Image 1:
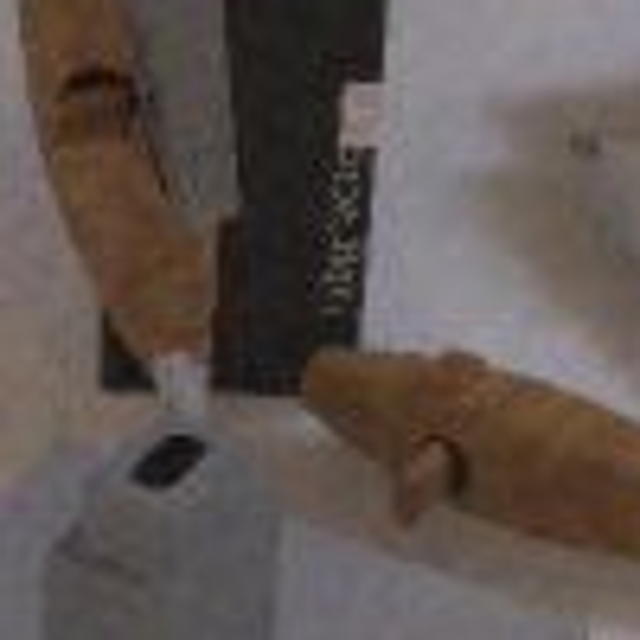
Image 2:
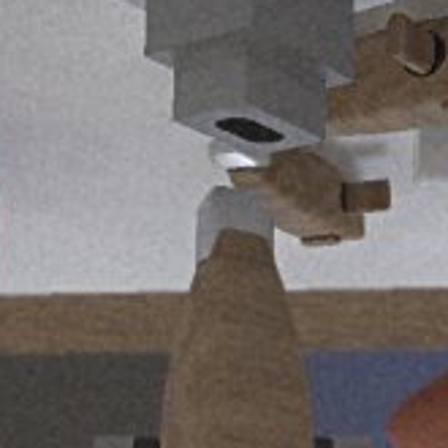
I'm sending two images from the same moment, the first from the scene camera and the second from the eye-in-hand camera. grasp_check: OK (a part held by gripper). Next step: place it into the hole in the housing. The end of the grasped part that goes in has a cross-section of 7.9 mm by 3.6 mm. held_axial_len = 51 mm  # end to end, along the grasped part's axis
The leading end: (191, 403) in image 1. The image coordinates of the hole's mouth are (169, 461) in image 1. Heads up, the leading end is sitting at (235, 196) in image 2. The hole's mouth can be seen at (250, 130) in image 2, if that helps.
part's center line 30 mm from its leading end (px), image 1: (112, 97)
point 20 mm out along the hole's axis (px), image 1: (181, 249)
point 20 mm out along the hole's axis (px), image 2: (247, 336)
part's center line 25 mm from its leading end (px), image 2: (235, 439)
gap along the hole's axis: 6 mm
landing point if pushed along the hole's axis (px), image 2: (236, 134)
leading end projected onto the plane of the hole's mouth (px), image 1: (187, 467)

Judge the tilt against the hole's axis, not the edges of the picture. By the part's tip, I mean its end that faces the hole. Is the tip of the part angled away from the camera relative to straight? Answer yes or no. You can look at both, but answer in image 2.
yes

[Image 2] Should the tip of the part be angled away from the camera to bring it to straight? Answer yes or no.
no

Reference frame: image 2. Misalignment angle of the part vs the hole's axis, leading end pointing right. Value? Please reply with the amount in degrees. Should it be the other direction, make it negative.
-1

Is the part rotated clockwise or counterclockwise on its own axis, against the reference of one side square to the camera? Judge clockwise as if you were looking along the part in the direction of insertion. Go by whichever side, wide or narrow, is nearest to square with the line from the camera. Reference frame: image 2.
clockwise

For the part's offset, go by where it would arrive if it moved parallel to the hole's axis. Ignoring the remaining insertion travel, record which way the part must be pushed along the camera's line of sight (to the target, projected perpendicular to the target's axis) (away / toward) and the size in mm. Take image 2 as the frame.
Toward, 1 mm

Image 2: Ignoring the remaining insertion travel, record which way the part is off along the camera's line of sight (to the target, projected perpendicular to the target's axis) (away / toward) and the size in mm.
Away, 1 mm

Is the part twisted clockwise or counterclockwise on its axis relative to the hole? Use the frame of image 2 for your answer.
counterclockwise

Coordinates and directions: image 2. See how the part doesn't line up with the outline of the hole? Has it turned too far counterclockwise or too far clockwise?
counterclockwise

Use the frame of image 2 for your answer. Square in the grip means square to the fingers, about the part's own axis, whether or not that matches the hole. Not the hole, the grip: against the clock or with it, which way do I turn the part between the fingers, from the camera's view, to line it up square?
against

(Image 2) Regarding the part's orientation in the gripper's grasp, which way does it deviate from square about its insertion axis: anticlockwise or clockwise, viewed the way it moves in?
Clockwise
